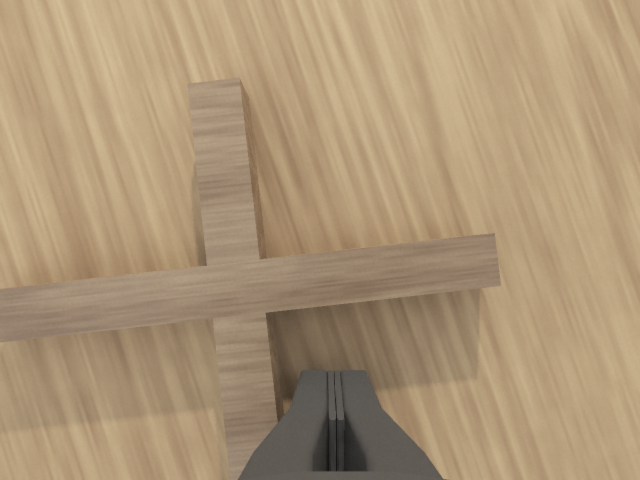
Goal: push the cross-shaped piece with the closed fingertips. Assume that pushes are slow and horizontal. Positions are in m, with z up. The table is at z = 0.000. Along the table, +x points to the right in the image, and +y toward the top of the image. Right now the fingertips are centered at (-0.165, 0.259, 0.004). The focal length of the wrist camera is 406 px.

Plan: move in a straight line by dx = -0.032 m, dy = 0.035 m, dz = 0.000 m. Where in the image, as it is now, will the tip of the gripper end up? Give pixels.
(236, 296)

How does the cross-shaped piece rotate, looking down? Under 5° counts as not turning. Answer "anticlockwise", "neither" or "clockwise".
clockwise
